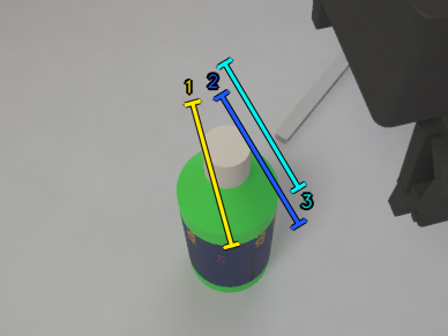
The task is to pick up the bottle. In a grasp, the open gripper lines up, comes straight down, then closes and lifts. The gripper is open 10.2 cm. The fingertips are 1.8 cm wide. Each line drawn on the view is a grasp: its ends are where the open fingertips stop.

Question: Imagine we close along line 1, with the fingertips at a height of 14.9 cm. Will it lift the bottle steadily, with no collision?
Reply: Yes.
